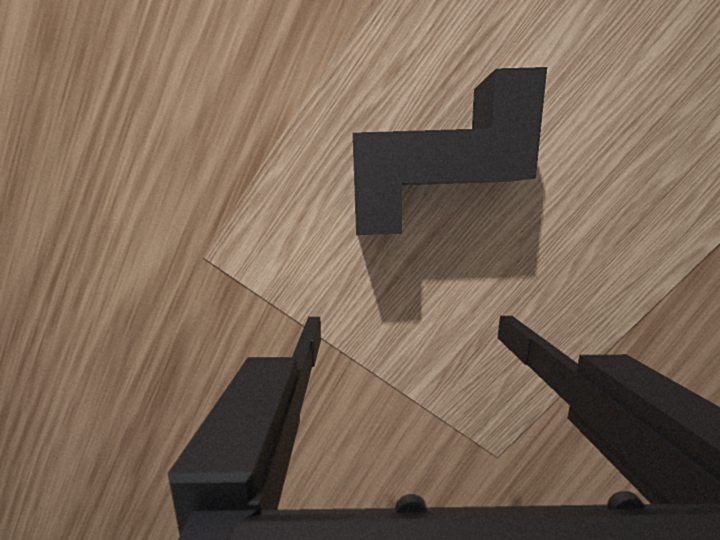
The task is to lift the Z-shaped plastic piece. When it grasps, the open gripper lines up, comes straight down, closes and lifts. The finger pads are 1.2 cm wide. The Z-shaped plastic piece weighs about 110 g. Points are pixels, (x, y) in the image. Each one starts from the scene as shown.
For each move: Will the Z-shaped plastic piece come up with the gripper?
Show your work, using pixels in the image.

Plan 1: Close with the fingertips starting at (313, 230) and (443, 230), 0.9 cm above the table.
Way in: clear.
The fingers overlap it by 2.0 cm from their tips.
Width at the pads: 2.6 cm
Once gripped, the pads press on it head-on.
Weight: about 110 g
Center of mass: (438, 159), 5.5 cm horizontally from the middle of where it's gripped
The pads can hold that.
Answer: Yes

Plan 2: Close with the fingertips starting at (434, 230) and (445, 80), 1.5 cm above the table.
Way in: clear.
The fingers overlap it by 1.4 cm from their tips.
Width at the pads: 2.6 cm
Once gripped, the pads press on it head-on.
Weight: about 110 g
Center of mass: (438, 159), 0.0 cm horizontally from the middle of where it's gripped
The pads can hold that.
Answer: Yes

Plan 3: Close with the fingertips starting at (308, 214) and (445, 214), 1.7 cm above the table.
Way in: clear.
The fingers overlap it by 1.1 cm from their tips.
Width at the pads: 2.6 cm
Once gripped, the pads press on it head-on.
Weight: about 110 g
Center of mass: (438, 159), 5.0 cm horizontally from the middle of where it's gripped
The pads can hold that.
Answer: Yes
